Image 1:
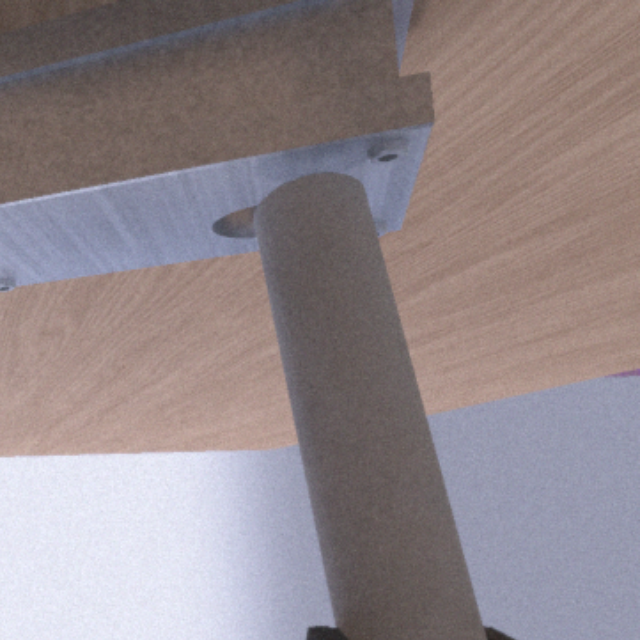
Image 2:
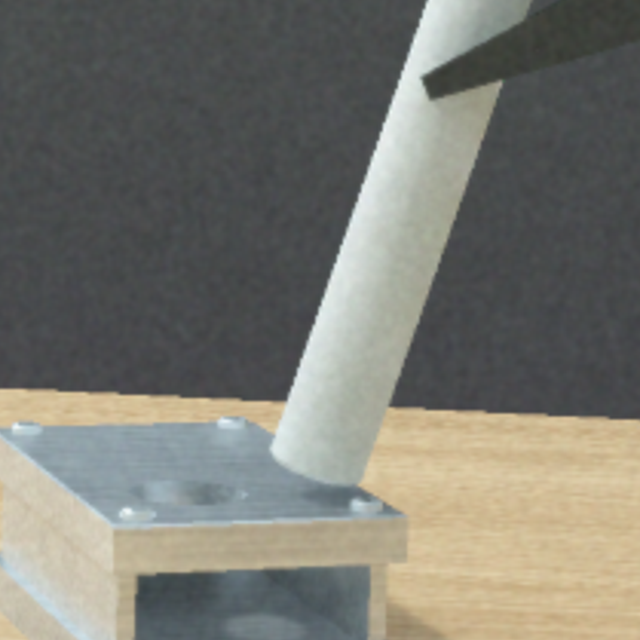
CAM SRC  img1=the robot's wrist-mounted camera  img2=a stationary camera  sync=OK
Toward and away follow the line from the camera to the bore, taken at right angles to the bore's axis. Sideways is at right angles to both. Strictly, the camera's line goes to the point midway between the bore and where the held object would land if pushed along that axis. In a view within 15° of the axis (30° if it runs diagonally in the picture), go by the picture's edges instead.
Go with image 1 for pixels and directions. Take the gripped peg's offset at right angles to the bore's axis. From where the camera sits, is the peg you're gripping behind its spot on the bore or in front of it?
In front

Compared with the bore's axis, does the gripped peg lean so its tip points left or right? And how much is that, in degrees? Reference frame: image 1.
left, 6 degrees

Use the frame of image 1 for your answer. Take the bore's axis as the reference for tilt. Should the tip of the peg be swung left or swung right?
It should be swung right.

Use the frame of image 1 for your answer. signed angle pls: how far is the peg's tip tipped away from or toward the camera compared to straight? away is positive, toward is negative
+16°

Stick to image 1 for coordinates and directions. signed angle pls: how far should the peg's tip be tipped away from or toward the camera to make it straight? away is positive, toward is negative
-16°
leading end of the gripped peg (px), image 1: (306, 201)
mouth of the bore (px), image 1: (268, 220)
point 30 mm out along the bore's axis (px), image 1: (281, 383)
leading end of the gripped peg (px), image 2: (314, 470)
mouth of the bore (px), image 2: (187, 492)
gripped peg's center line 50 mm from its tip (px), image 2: (412, 191)
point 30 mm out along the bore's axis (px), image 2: (194, 315)
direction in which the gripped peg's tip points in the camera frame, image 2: [-0.33, 0.94, 0.07]
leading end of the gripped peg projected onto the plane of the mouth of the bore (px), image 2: (313, 496)
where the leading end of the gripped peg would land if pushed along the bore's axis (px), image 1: (304, 175)
